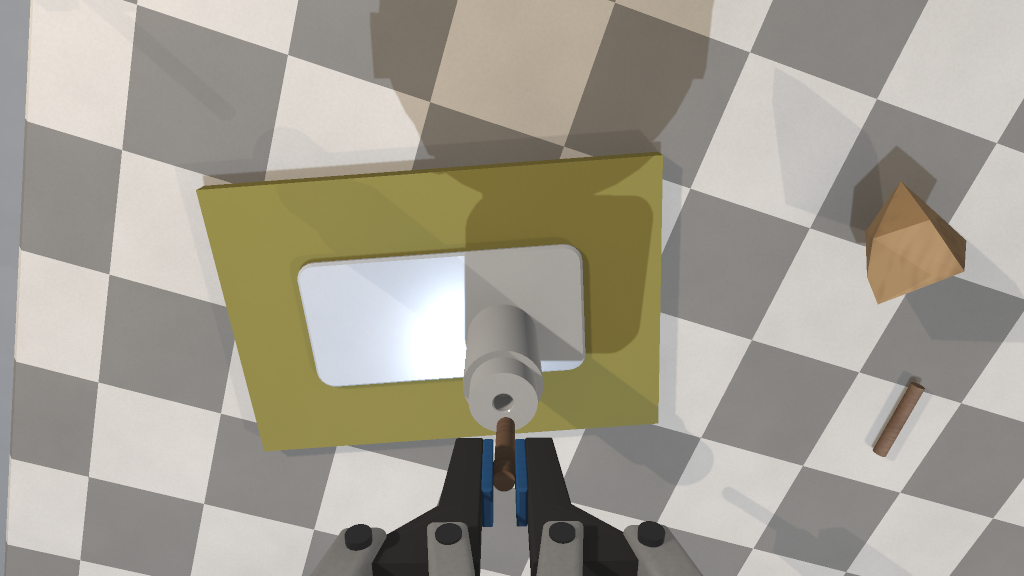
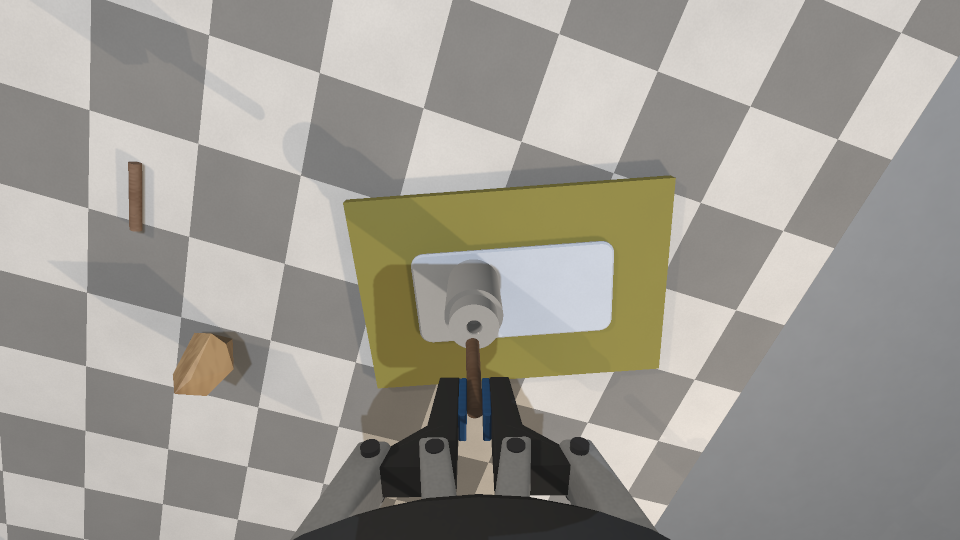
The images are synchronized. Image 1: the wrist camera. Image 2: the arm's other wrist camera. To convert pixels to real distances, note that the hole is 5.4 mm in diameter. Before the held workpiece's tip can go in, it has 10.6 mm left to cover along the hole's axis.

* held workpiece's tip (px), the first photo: [505, 425]
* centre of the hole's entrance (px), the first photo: [503, 403]
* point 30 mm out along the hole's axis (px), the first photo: [504, 477]
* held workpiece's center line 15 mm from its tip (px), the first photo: [505, 451]
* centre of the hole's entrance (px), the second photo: [473, 327]
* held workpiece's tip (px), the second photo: [472, 343]
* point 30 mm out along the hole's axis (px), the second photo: [474, 376]
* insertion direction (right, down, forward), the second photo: [-0.02, -0.38, 0.93]
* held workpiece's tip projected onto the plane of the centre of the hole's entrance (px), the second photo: [472, 327]
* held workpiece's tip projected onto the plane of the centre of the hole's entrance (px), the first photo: [505, 402]
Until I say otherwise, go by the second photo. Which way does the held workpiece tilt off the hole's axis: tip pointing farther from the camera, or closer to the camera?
closer
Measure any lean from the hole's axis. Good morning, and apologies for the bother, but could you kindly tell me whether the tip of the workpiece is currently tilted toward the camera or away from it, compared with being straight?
Toward
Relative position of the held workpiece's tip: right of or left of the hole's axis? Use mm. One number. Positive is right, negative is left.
-0.6
